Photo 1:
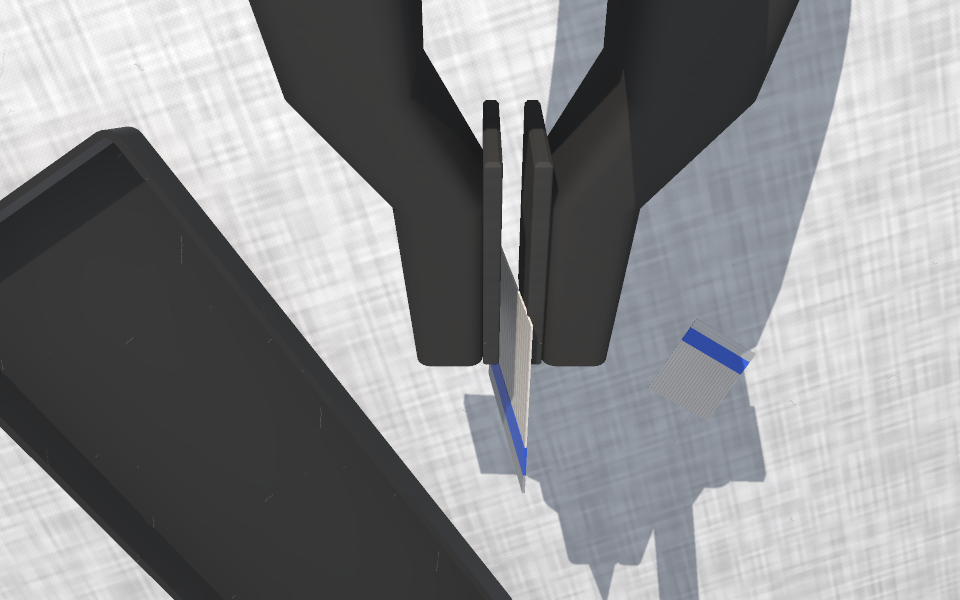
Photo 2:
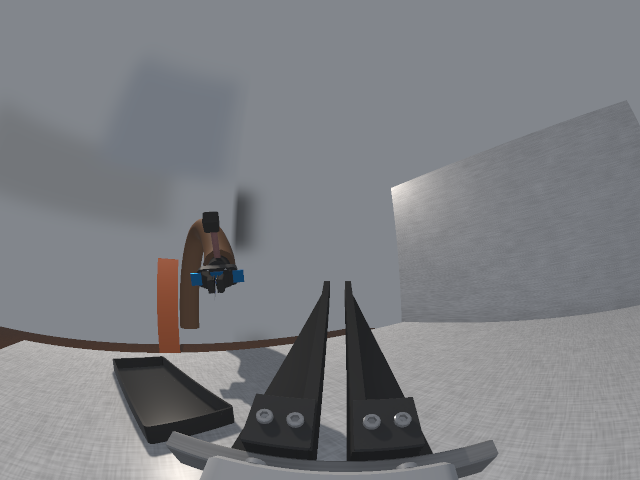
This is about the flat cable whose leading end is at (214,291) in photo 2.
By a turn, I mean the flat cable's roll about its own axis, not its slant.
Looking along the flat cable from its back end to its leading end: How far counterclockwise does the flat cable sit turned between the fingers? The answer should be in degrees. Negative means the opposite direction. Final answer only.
10

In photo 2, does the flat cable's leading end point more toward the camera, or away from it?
toward
